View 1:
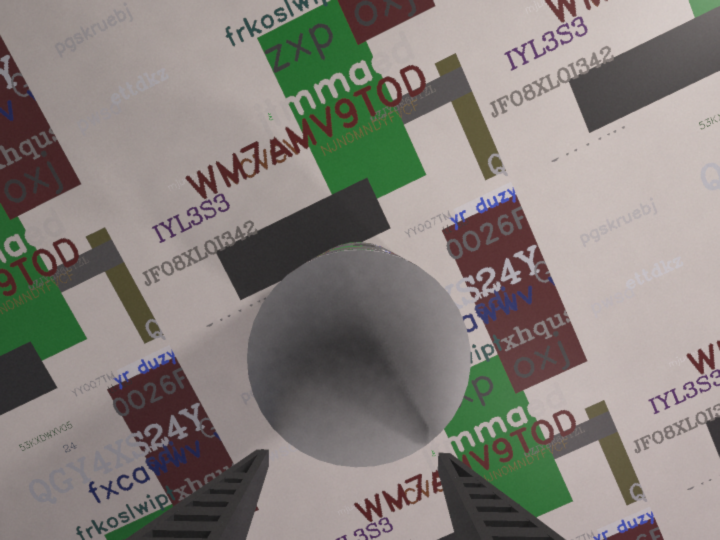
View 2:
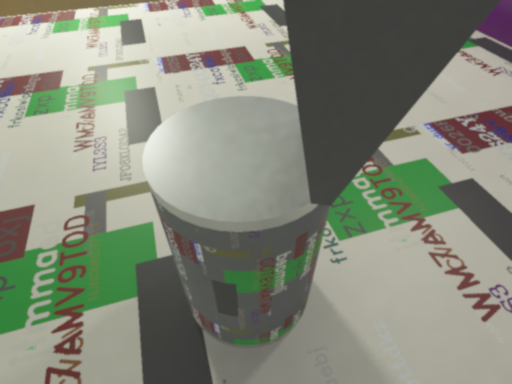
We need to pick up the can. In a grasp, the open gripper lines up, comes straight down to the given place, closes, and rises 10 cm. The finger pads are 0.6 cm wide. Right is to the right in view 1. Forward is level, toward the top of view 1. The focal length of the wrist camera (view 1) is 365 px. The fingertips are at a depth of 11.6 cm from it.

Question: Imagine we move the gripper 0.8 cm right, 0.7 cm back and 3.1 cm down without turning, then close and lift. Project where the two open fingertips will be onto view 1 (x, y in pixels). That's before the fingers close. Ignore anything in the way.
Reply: (306, 427) and (440, 430)

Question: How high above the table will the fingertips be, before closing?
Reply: 8.6 cm

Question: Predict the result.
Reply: A finger hits the can on the way in.

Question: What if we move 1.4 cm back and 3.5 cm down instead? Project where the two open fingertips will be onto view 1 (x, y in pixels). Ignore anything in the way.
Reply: (290, 438) and (419, 440)

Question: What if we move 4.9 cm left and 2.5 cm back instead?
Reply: (120, 531) and (286, 534)
